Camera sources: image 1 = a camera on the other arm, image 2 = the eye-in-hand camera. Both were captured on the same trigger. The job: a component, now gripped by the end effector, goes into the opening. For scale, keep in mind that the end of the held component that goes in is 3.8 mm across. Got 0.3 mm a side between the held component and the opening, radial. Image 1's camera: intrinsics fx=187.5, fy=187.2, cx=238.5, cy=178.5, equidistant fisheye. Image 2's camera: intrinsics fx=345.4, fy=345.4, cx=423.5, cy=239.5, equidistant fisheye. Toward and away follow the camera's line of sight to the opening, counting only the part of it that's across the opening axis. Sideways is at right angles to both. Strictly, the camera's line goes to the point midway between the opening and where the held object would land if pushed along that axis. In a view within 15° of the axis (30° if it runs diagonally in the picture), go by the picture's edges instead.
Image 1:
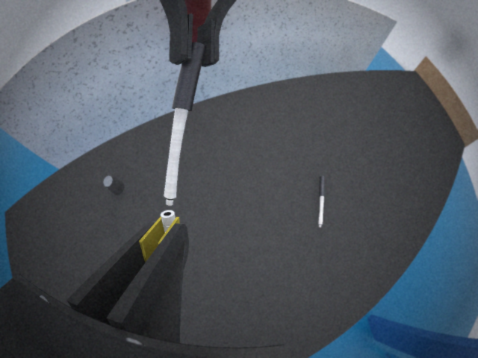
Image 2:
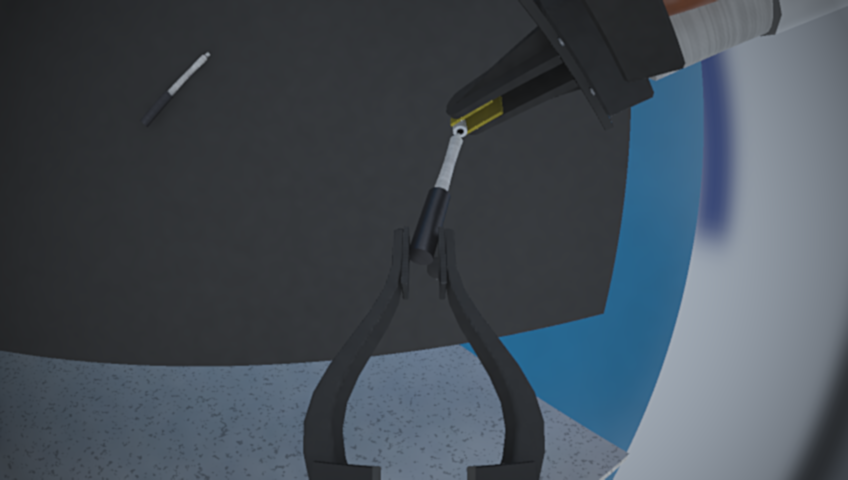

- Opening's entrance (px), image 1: (167, 213)
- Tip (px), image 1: (169, 204)
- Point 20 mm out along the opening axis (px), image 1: (161, 180)
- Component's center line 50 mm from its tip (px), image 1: (181, 111)
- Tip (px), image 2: (457, 136)
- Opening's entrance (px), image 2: (460, 131)
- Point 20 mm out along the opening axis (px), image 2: (463, 152)
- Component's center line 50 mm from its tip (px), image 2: (439, 194)
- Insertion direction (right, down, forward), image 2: [0.00, -0.79, 0.61]
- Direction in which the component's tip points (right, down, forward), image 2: [0.24, -0.75, 0.62]
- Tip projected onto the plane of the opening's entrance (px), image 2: (457, 130)
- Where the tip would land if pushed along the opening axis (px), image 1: (171, 213)
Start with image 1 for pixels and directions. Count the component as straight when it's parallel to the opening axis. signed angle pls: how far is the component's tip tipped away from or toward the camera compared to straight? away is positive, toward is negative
-3°
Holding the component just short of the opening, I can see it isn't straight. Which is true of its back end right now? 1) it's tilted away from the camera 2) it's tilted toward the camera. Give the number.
1
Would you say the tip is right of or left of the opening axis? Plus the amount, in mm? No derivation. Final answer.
Right, 2 mm
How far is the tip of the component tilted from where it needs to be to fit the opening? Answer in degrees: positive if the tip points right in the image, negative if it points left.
-13°
